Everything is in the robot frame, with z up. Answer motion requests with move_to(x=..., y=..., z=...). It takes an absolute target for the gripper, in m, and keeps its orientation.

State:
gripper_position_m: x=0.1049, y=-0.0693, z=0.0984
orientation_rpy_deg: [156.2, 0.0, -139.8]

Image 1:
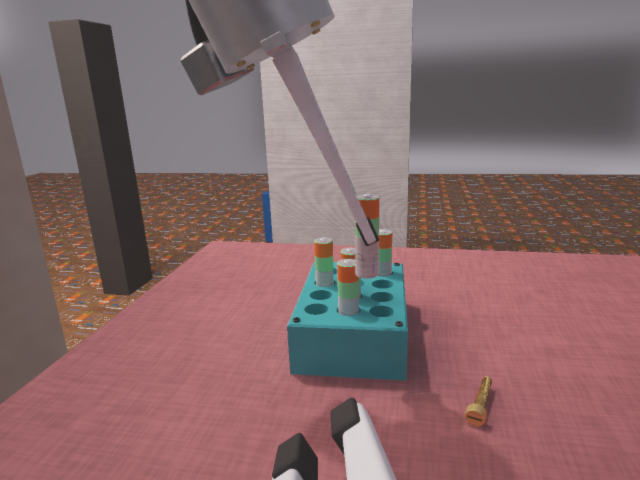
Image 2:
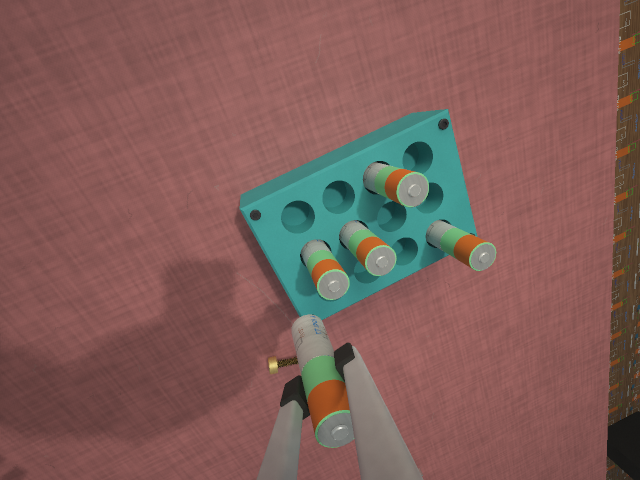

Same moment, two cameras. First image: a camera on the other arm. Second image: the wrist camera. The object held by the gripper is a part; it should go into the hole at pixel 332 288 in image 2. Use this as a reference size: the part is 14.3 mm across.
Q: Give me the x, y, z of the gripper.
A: x=0.1049, y=-0.0693, z=0.0984
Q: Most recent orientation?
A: [156.2, 0.0, -139.8]
